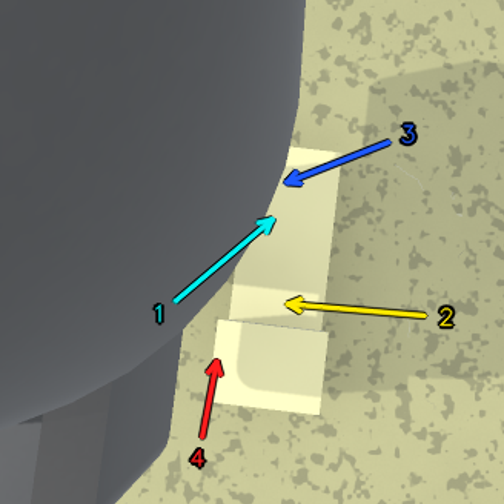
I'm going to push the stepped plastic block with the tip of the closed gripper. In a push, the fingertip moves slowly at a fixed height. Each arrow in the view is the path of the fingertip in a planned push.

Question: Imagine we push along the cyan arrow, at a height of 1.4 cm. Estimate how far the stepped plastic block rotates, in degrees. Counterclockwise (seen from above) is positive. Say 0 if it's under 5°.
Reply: -27
